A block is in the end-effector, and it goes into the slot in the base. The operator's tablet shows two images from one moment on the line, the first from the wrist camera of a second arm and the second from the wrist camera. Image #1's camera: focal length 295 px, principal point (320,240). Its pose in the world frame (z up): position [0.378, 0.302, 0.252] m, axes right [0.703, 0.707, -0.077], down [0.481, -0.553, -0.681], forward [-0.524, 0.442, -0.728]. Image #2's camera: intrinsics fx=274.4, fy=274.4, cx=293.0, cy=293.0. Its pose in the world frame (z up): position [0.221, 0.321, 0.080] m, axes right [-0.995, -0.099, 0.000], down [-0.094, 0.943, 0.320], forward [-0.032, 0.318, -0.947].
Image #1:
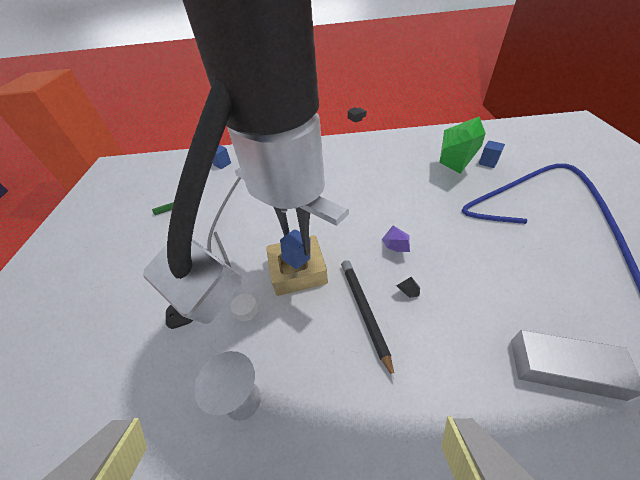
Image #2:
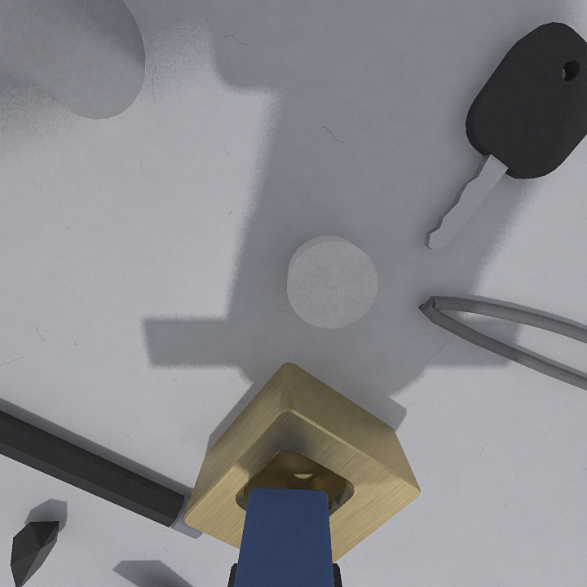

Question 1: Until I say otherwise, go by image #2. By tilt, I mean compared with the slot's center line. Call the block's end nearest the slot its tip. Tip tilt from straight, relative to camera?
6° toward the camera.
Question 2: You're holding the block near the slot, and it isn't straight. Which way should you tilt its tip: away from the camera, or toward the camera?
away
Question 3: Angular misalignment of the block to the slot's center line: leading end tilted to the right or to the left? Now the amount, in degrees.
Right, 2°
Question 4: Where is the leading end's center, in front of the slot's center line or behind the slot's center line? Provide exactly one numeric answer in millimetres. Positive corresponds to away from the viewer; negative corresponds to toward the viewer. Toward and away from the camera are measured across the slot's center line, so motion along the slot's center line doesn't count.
4
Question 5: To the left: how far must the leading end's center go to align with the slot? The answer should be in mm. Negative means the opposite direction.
-2
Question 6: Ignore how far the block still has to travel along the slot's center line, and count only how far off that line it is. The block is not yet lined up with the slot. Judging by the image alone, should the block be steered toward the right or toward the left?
Toward the right
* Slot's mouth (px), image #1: (292,261)
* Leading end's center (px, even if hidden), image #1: (296,258)
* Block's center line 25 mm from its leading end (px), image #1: (295,240)
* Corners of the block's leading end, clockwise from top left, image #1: (281,259), (295,248), (311,257), (296,269)
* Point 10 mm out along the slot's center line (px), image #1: (291,255)
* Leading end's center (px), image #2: (288,510)
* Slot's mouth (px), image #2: (294,495)
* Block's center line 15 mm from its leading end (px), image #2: (285,580)
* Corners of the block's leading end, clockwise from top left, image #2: (250,487), (326,490), (323,531), (255,528)
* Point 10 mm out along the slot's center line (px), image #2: (294,534)
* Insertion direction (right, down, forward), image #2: [0.00, -0.32, 0.95]
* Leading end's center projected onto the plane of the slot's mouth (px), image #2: (288,504)
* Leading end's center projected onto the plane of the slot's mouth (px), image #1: (296,259)
